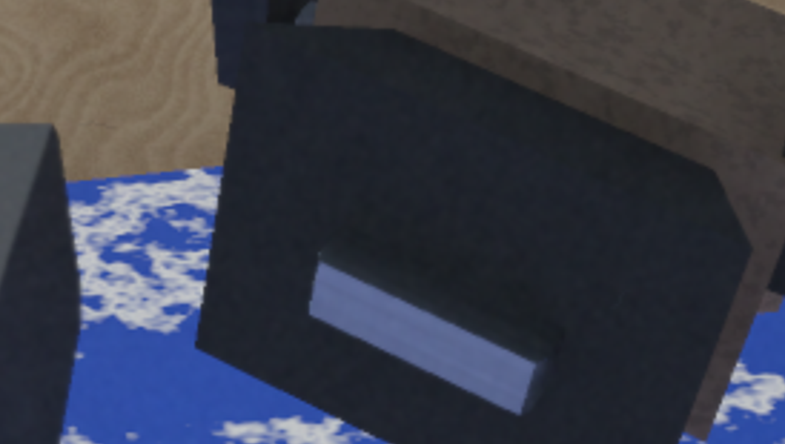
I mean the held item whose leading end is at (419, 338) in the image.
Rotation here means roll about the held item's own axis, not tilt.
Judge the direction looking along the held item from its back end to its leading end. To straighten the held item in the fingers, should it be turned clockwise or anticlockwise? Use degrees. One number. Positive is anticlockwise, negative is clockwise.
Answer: -5

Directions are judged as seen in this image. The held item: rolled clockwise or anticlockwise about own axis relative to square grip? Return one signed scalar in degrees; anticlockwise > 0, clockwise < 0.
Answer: -5

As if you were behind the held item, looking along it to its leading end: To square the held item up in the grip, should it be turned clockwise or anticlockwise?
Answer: Clockwise

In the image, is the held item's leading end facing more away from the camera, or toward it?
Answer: Toward
